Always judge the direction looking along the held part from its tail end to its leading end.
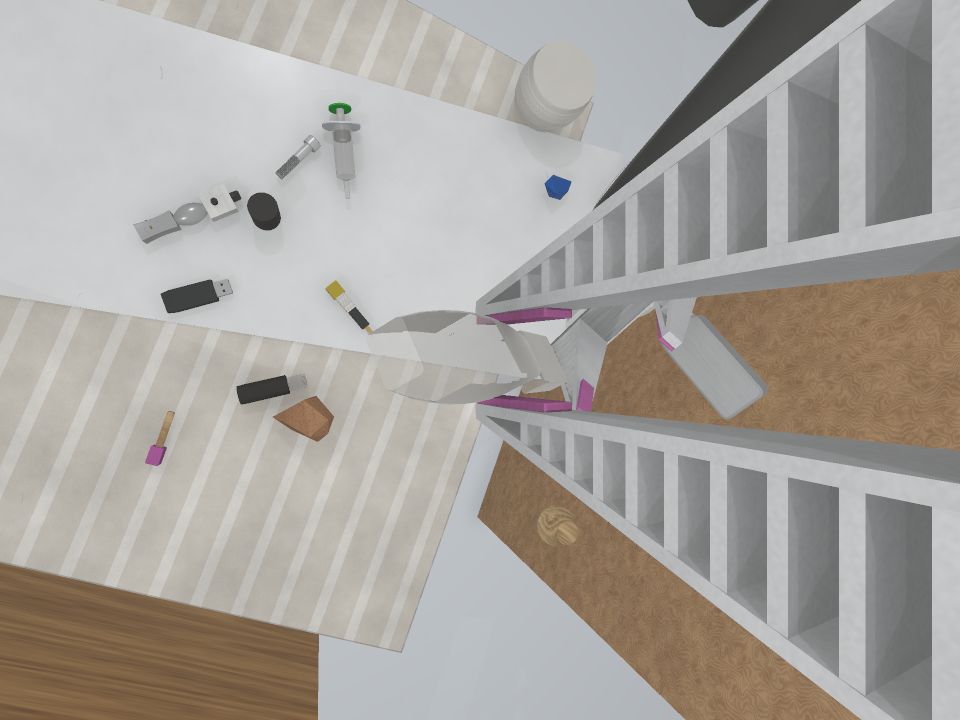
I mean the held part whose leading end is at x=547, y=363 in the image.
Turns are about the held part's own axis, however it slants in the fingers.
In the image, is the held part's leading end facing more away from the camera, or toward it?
away

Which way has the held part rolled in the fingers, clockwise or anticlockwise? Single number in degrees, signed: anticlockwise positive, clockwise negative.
27
